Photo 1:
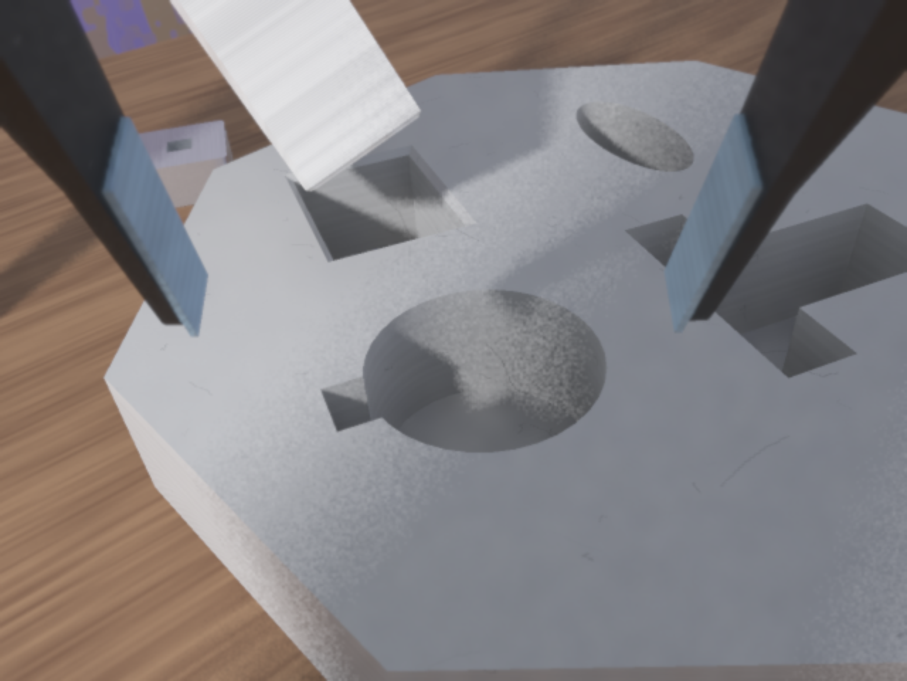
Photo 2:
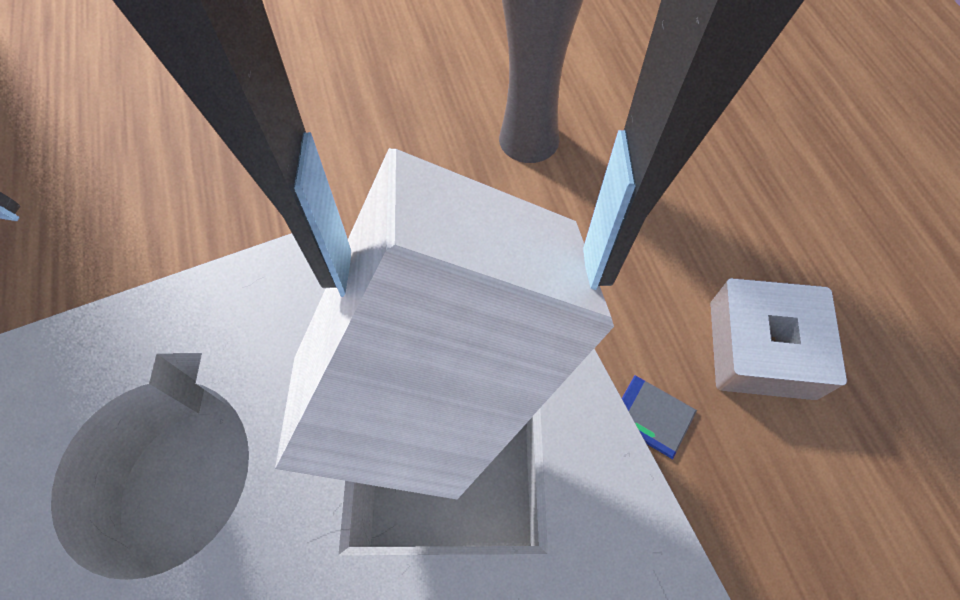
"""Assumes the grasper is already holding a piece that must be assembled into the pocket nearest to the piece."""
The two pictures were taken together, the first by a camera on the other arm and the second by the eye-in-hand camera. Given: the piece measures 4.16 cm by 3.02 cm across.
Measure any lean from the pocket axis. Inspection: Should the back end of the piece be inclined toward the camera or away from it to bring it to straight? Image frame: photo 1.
The back end should be inclined 25° toward the camera.

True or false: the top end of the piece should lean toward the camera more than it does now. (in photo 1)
True

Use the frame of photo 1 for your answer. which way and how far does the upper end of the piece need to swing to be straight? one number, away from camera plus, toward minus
-25°

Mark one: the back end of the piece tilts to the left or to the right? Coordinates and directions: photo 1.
left

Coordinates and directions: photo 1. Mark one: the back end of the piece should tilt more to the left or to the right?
right

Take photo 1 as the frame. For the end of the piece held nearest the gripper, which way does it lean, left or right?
left

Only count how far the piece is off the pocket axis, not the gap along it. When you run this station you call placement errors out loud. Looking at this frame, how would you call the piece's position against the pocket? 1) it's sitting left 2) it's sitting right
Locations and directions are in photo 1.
1

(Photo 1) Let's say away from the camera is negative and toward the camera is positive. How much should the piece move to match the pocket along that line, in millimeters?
-16.8 mm

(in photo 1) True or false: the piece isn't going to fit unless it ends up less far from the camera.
False

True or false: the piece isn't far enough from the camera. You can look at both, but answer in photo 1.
True
